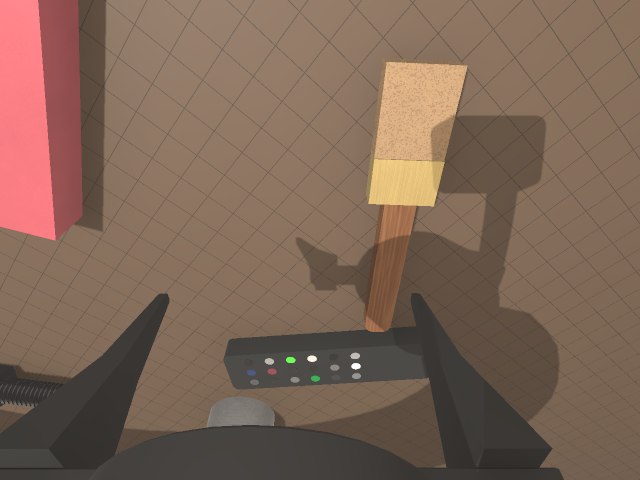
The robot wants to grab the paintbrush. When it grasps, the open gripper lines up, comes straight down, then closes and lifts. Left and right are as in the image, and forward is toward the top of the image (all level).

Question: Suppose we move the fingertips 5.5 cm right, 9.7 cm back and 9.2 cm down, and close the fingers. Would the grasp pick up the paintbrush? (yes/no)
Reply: yes
